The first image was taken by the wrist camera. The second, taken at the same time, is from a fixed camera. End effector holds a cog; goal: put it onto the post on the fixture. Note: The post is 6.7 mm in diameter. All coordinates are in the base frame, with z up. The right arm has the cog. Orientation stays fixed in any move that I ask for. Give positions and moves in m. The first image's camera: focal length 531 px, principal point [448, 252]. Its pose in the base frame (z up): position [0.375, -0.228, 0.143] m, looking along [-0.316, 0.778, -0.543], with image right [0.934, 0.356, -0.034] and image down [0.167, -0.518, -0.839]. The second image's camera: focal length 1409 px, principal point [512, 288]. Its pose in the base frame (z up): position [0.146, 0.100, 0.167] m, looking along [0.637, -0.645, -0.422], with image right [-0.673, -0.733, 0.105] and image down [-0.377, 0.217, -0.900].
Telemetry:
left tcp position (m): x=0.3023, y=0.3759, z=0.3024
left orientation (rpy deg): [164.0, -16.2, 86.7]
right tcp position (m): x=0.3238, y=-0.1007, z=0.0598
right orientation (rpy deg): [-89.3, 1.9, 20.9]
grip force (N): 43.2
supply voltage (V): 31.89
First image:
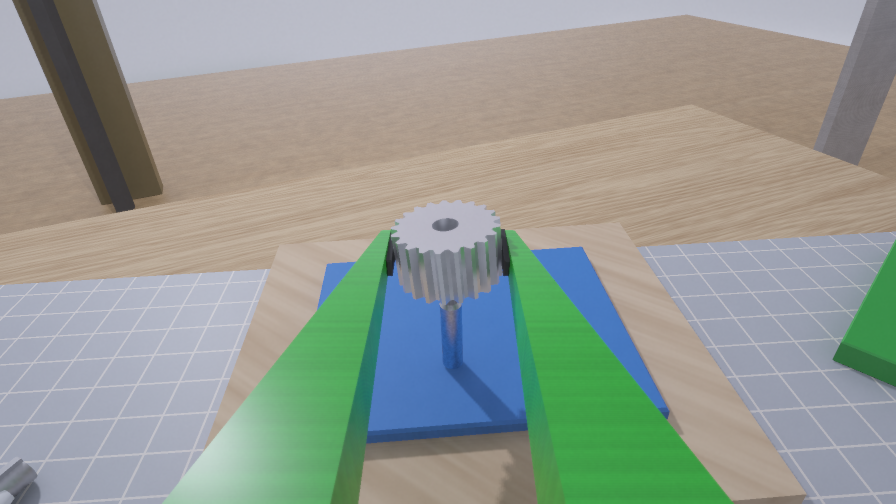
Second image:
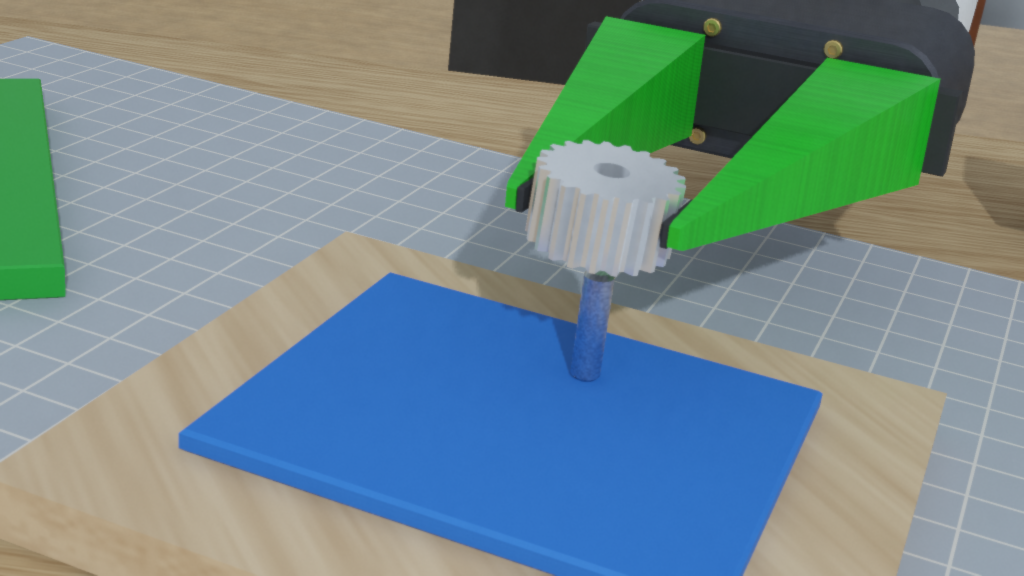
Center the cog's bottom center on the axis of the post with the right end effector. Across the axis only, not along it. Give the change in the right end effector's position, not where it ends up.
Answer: x=0.0009, y=-0.0032, z=0.0000
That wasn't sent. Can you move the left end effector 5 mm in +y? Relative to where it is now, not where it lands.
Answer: x=0.0000, y=0.0050, z=0.0000
